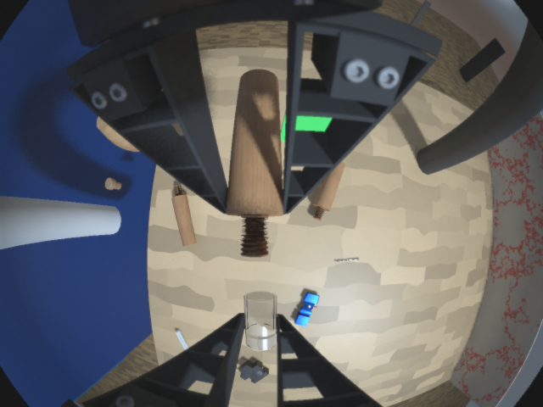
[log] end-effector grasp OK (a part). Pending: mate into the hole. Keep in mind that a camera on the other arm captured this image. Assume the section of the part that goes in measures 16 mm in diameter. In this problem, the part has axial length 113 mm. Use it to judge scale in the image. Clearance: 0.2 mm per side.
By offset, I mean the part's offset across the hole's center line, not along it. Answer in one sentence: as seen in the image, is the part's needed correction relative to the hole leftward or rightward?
Its needed correction is rightward.
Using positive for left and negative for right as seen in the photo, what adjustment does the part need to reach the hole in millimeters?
-3.1 mm
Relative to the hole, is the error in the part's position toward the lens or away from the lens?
Toward the lens
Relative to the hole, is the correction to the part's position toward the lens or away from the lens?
Away from the lens
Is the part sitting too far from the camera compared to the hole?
No
